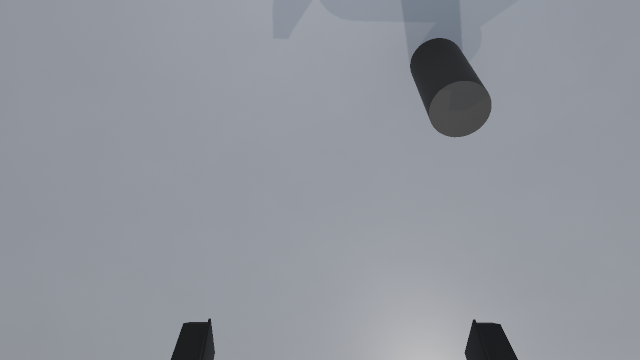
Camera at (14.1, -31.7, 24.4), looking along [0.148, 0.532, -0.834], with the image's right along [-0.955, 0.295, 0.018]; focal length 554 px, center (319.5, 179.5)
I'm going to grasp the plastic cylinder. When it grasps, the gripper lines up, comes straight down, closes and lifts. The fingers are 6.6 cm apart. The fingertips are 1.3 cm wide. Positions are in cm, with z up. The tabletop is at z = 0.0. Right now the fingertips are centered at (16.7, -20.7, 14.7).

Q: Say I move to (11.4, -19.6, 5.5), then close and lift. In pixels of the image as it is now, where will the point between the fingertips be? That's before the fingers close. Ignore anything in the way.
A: (468, 139)

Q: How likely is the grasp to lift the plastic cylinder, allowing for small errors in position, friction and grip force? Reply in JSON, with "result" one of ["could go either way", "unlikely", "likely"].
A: {"result": "unlikely"}

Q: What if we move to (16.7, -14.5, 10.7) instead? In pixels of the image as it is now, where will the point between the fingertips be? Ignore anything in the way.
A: (381, 358)

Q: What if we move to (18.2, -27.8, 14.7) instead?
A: (169, 116)

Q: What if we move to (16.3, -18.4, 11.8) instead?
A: (368, 306)
